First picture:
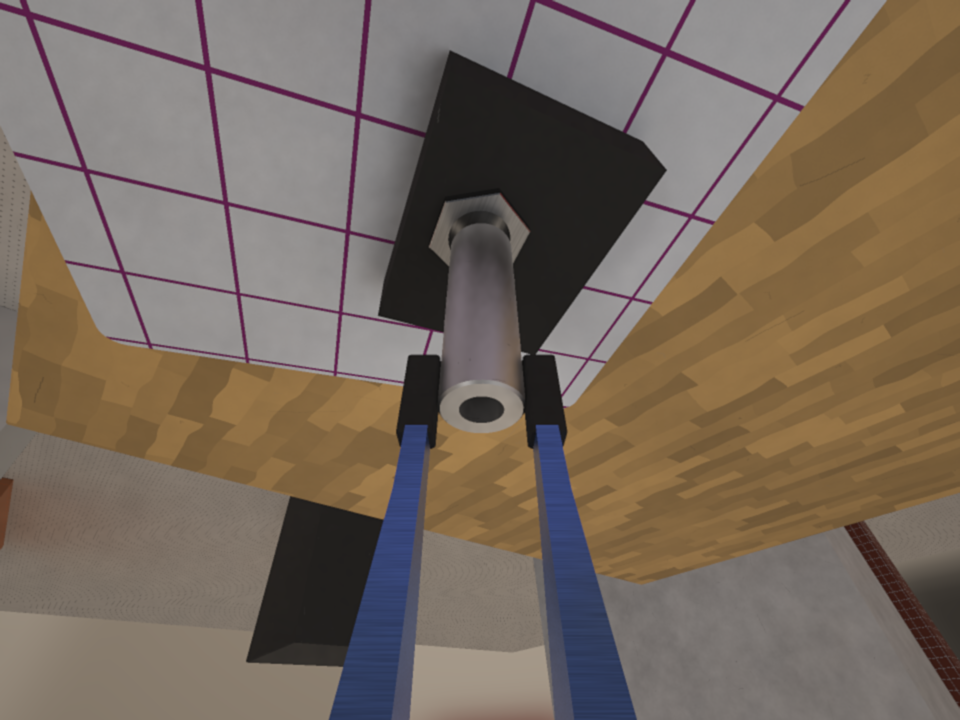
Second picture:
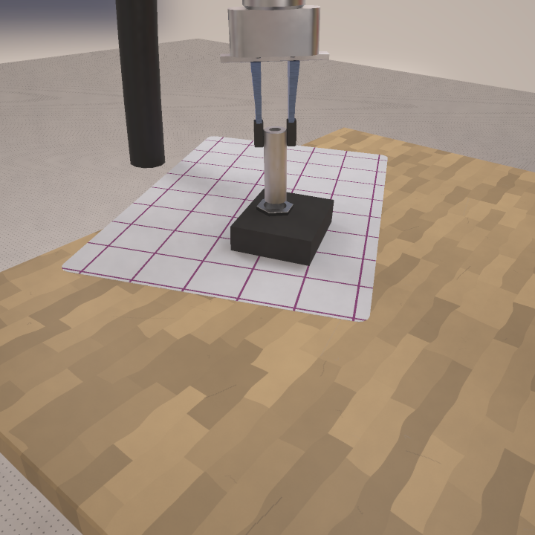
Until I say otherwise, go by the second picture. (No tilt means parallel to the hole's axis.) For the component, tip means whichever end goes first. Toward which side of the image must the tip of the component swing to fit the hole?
Left

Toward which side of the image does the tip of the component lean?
Right
